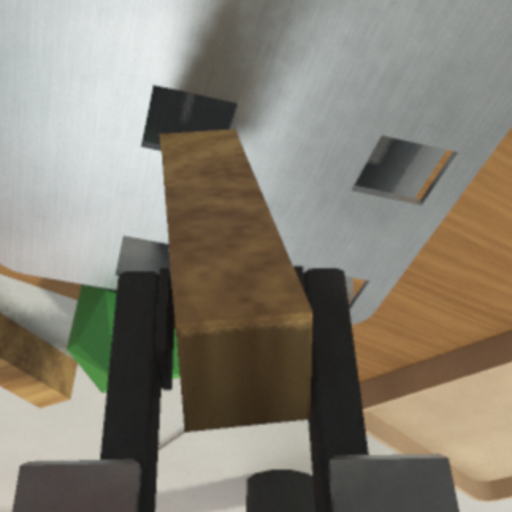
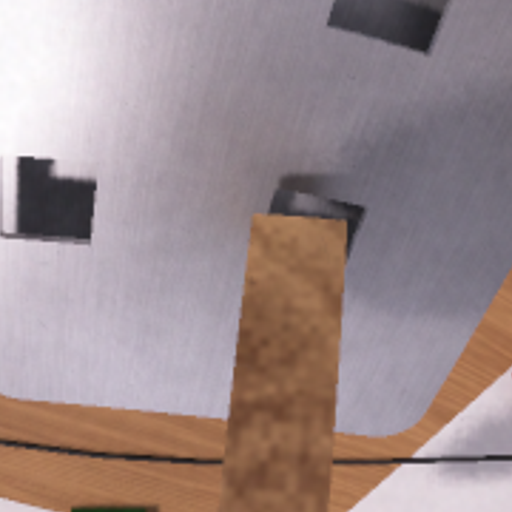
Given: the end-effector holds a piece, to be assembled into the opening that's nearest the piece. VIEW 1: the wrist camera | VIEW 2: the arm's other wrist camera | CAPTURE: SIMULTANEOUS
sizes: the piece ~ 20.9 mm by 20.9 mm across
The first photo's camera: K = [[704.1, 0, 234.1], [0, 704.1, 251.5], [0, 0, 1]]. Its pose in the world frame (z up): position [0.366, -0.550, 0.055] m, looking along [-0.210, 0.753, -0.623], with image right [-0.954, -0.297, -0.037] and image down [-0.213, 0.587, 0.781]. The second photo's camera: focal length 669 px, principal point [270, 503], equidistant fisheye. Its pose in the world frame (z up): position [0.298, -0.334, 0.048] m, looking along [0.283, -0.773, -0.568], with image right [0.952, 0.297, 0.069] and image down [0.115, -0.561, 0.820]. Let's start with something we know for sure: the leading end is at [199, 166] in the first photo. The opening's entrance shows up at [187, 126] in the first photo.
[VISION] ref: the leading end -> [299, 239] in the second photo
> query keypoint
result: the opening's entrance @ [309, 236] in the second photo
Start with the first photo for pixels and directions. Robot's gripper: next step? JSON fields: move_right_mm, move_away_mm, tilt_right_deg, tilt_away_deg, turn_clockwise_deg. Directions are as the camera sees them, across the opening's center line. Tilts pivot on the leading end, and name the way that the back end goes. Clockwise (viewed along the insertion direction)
{"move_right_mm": -4.6, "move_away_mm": -5.4, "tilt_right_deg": -6, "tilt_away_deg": 26, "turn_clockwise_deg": 15}
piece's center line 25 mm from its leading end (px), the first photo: [207, 200]
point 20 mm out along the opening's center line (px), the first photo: [181, 176]
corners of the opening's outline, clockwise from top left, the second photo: [275, 188], [369, 207], [339, 281], [252, 266]
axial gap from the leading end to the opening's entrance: 10 mm
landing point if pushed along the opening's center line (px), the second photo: [294, 217]
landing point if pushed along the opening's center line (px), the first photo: [201, 141]
